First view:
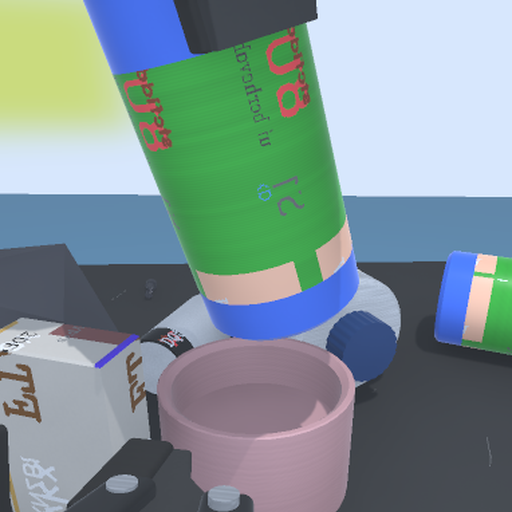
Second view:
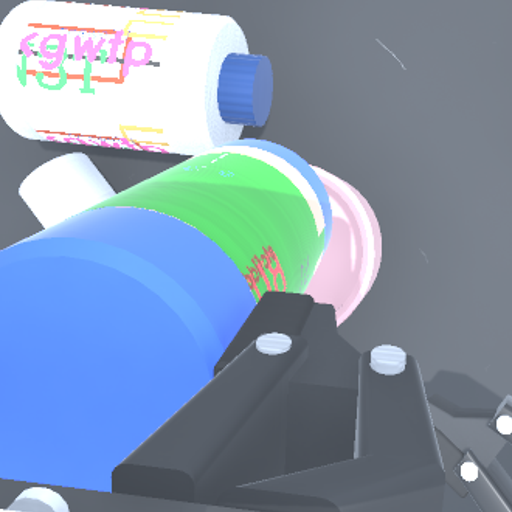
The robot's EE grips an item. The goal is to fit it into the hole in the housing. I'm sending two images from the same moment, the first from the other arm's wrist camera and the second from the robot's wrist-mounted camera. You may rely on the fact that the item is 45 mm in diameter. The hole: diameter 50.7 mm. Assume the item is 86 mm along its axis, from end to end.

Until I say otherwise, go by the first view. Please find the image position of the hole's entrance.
(257, 378)
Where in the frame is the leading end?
(285, 298)
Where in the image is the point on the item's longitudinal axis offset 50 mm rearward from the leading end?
(234, 129)
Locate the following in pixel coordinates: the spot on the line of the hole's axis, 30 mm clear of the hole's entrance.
(256, 284)
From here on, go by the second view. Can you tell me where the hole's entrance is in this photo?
(283, 251)
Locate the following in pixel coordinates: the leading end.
(255, 215)
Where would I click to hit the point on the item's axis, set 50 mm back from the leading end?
(182, 287)
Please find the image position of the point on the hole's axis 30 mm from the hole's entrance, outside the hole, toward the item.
(258, 257)
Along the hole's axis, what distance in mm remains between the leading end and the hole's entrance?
22 mm
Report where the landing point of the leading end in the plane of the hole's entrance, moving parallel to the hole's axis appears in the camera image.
(275, 216)
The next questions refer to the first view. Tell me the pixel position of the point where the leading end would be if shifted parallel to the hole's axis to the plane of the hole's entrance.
(283, 364)
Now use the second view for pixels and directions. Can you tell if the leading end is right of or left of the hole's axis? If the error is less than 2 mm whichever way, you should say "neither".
Left
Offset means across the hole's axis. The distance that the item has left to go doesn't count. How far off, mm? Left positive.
3 mm
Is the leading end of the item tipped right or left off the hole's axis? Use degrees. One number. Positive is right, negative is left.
2
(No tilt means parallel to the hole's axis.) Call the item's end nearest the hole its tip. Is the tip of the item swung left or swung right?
It's swung right.
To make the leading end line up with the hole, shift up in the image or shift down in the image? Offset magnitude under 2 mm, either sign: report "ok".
Down
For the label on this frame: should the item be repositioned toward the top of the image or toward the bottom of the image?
Bottom
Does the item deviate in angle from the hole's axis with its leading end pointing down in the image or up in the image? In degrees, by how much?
Up, 18 degrees
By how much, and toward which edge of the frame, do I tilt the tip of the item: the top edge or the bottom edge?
18° toward the bottom edge
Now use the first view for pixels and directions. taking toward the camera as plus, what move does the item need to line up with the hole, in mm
+9 mm
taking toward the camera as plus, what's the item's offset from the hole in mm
-9 mm
